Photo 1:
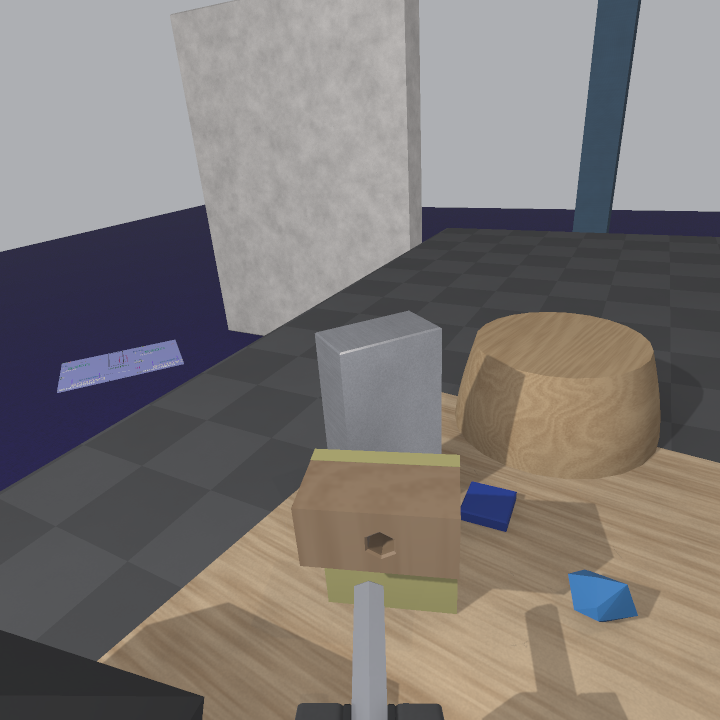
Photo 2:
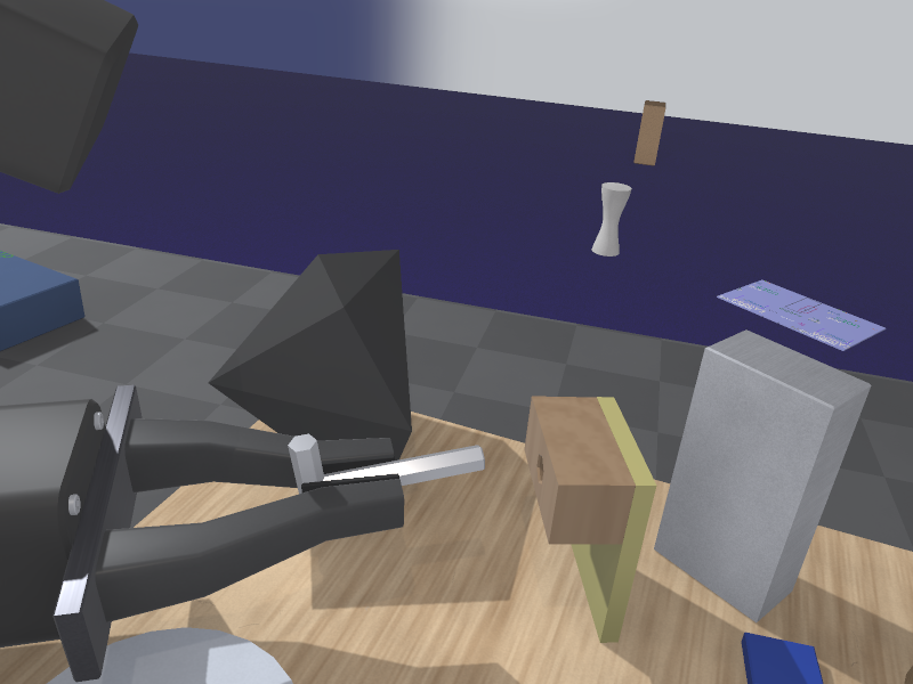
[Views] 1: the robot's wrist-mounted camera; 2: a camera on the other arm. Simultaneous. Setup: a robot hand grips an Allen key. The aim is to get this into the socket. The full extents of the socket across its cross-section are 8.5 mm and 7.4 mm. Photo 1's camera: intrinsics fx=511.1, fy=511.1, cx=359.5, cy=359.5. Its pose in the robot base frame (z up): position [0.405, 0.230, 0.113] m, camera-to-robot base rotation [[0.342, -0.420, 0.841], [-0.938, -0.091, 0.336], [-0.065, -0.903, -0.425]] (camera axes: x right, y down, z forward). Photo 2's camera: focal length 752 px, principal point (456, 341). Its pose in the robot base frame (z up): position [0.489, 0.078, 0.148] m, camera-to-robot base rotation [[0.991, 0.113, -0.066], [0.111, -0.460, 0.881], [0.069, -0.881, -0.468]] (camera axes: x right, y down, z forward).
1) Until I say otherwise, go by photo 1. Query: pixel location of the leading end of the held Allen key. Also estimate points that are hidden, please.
(368, 589)
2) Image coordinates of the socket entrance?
(380, 545)
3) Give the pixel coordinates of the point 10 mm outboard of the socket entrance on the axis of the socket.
(375, 574)
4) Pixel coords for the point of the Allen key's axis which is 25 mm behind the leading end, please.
(369, 705)
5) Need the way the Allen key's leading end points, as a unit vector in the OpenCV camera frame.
[0.01, -0.55, 0.84]
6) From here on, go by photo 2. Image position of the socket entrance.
(540, 469)
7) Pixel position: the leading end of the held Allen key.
(482, 456)
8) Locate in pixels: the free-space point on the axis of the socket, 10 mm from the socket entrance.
(508, 468)
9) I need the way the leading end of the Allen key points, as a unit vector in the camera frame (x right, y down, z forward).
[0.97, -0.17, 0.15]
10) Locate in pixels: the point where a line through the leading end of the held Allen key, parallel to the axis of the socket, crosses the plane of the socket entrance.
(541, 457)
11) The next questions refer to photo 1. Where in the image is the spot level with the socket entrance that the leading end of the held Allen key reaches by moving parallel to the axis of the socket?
(378, 533)
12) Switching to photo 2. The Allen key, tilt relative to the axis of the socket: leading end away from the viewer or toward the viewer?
away
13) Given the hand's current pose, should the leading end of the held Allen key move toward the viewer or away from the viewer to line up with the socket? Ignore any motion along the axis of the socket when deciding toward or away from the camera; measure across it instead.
away
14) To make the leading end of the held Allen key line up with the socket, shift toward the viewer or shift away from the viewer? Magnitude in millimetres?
away, 2.4 mm
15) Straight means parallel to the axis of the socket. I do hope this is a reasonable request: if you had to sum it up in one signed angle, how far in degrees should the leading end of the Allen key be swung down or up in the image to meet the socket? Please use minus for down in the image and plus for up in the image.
-11°
